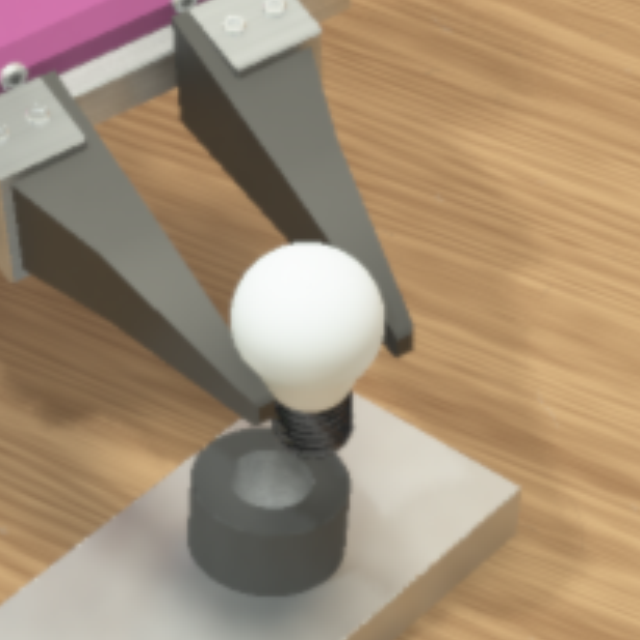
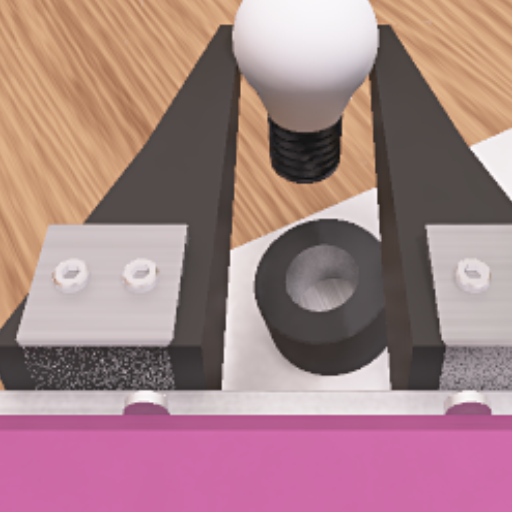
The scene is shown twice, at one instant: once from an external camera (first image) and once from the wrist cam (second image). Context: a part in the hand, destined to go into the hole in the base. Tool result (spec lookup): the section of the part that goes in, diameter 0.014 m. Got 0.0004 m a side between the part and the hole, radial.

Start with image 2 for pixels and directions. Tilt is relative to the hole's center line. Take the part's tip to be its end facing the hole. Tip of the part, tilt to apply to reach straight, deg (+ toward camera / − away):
-5°

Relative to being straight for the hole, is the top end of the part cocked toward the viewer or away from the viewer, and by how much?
Away from the viewer, 5°

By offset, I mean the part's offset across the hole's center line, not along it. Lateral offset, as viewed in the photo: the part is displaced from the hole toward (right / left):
Right

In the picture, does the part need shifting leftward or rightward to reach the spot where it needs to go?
It needs shifting leftward.

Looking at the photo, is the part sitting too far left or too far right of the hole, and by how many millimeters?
Too far right, 3.7 mm

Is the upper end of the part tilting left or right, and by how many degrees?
Right, 12 degrees

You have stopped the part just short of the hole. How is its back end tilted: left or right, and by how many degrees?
Right, 12°

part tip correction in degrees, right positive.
12

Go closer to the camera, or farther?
Closer.

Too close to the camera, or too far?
Too far.

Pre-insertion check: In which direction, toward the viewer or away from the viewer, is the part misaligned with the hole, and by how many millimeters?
Away from the viewer, 12.2 mm
